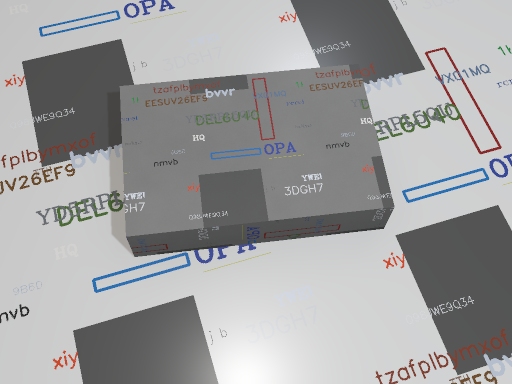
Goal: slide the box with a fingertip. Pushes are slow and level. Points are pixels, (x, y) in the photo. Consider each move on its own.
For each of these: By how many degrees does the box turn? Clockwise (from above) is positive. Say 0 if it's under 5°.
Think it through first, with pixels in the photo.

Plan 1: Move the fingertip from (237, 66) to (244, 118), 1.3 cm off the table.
Center of mass: (250, 156)
The line of the push goes through the center of mass.
That leaves almost no lever to turn it.
Answer: 0

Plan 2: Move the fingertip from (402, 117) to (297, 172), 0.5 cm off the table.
Center of mass: (250, 156)
Looking along the push, its line passes 2.3 cm left of the center of mass.
Pushing on the left turns it clockwise.
Answer: 9

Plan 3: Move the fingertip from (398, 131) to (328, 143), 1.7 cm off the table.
Center of mass: (250, 156)
Looking along the push, its line passes 0.1 cm right of the center of mass.
That leaves almost no lever to turn it.
Answer: 0

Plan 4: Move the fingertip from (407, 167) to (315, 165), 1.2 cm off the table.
Center of mass: (250, 156)
Looking along the push, its line passes 0.2 cm left of the center of mass.
That leaves almost no lever to turn it.
Answer: 0

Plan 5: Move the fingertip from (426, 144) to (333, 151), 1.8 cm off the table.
Center of mass: (250, 156)
The line of the push goes through the center of mass.
That leaves almost no lever to turn it.
Answer: 0
